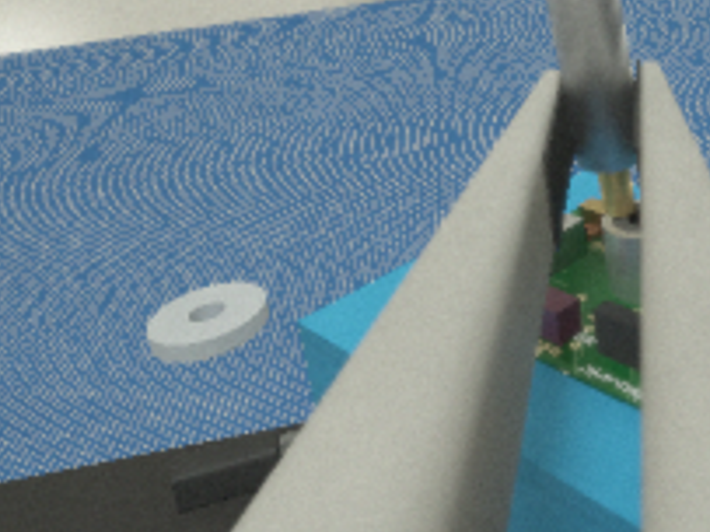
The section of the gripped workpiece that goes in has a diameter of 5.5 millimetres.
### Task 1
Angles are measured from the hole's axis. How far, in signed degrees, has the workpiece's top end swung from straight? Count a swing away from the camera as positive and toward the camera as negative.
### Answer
-6°
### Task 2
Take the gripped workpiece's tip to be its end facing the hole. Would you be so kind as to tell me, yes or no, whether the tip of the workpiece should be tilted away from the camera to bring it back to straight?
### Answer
No
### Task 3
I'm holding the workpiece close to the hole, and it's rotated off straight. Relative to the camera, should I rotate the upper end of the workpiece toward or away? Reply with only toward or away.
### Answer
away
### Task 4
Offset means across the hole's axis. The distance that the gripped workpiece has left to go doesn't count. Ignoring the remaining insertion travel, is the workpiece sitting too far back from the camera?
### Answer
Yes.
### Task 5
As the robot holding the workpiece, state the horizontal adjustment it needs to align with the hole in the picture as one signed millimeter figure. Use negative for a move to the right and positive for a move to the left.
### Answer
-4 mm
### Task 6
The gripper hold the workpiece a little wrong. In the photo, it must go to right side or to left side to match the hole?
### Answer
Right side
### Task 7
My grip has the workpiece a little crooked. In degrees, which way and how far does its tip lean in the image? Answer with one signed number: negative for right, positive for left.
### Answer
-3°
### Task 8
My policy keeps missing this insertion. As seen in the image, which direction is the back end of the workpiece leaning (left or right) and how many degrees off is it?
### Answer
Left, 3 degrees
